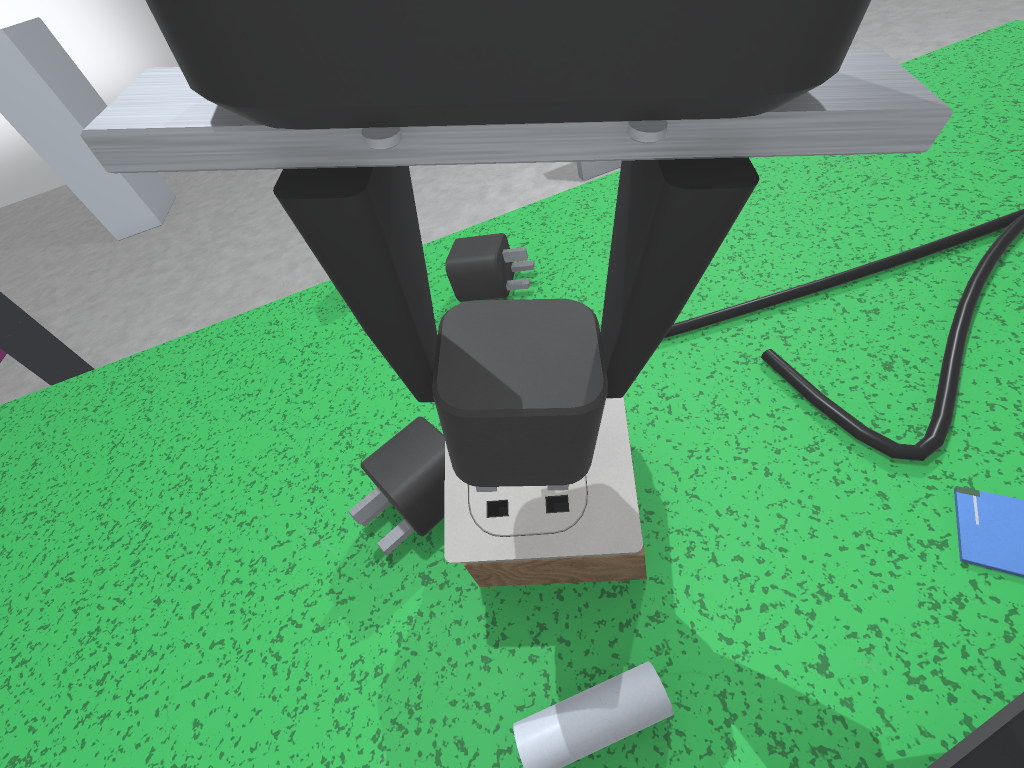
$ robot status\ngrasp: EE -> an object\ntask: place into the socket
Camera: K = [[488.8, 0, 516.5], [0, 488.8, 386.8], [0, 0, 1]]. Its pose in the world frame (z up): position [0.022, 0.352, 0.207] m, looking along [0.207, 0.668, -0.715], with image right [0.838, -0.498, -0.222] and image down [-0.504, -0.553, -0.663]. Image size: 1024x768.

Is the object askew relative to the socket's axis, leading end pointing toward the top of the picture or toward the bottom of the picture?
down
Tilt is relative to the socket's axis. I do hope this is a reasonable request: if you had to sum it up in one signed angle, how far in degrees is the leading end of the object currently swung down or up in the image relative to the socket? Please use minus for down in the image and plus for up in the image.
-16°
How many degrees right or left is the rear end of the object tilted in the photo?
11° right.
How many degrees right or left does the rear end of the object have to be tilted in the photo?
11° left.
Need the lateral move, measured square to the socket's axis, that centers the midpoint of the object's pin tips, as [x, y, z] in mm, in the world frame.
[-4.5, 0.0, -1.0]
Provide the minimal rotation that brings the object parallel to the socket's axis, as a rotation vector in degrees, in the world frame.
[7, -18, -5]
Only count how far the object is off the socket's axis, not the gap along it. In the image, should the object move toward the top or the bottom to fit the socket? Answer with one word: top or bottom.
bottom
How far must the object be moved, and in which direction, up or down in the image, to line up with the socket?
2.9 mm down
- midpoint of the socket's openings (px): (525, 480)
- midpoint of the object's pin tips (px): (521, 458)
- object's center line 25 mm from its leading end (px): (520, 416)
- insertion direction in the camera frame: [0.22, 0.34, 0.91]
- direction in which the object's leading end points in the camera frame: [0.02, 0.59, 0.81]
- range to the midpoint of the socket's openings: 18.3 cm
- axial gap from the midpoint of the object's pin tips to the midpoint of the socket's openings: 23.5 mm
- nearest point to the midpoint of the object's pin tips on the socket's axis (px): (510, 467)
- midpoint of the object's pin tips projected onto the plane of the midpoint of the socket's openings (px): (535, 471)
